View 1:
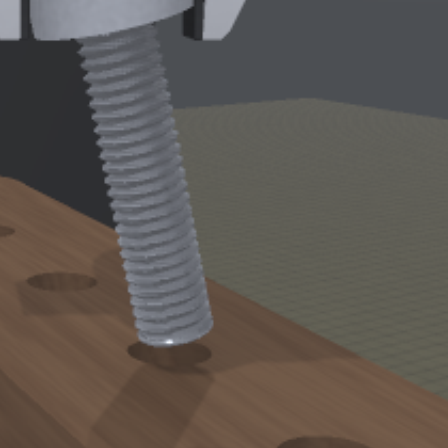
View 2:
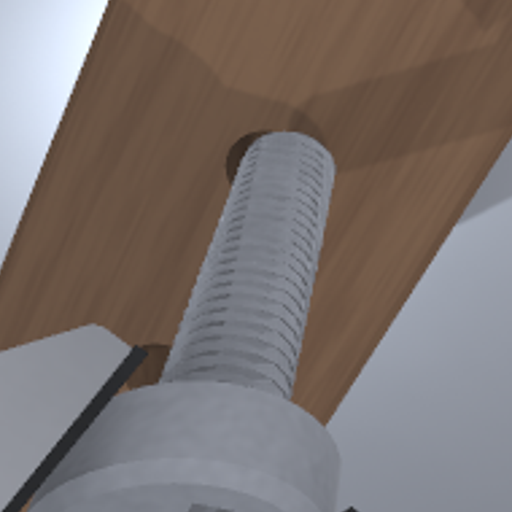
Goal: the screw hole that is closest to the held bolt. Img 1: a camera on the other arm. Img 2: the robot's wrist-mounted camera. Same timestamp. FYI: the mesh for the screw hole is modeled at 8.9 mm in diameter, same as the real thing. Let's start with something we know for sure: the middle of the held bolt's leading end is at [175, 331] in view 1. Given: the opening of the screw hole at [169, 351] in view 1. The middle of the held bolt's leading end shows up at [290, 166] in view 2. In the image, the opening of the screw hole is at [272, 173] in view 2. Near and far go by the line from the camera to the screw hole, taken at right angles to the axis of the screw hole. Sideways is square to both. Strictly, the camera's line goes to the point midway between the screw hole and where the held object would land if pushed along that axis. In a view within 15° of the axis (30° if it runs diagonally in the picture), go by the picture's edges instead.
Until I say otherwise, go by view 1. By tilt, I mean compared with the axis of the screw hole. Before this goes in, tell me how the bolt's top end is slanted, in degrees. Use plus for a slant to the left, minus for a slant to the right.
+12°

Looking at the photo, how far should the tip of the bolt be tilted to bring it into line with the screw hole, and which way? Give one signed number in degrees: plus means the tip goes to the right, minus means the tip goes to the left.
-12°

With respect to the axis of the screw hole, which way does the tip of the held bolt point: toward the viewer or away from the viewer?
away

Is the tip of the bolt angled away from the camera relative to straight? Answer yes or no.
yes

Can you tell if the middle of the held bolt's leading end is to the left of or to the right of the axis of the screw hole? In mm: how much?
0.6 mm right

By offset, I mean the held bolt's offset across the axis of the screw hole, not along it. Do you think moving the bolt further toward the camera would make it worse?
Yes

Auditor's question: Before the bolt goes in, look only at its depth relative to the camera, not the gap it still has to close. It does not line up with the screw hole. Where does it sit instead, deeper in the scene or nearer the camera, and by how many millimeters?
Nearer the camera, 4.2 mm
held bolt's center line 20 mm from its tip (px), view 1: [138, 142]
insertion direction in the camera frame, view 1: [-0.01, 0.97, 0.25]
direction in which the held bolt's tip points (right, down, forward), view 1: [0.21, 0.93, 0.30]
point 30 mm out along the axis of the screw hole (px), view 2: [87, 385]
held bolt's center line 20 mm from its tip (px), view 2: [245, 324]
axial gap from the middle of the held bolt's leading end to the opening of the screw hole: 3.6 mm
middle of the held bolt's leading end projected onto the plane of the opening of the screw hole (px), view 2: [304, 149]
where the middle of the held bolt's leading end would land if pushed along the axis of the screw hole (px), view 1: [174, 365]

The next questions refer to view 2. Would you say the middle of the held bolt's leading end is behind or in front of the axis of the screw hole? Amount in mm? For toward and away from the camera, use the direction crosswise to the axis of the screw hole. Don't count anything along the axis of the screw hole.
4.1 mm in front

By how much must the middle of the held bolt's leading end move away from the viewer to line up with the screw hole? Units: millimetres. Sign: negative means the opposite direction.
4.1
